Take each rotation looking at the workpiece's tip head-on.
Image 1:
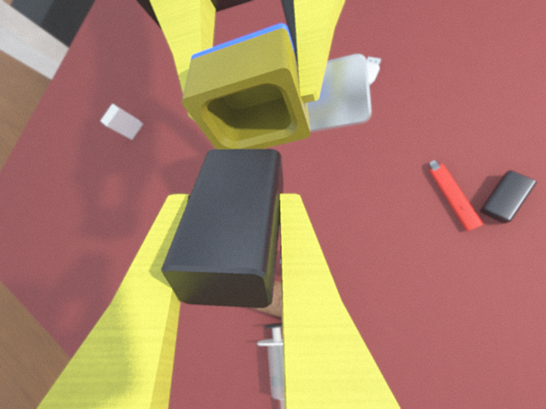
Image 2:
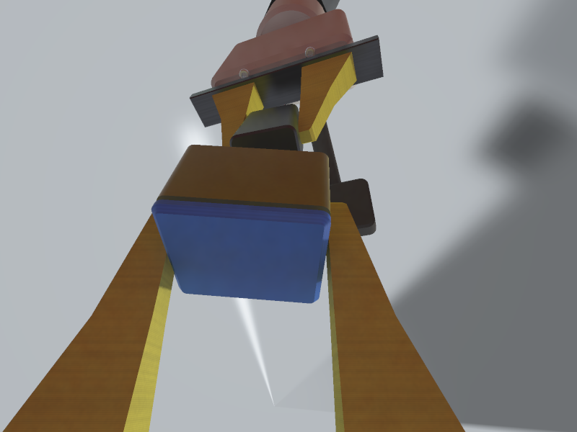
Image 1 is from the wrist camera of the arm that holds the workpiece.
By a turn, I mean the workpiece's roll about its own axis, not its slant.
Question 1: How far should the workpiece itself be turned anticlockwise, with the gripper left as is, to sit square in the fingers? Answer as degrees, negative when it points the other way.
+4.8
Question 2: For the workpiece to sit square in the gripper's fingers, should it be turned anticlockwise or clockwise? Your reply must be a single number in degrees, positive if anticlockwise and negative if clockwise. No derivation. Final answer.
+4.8
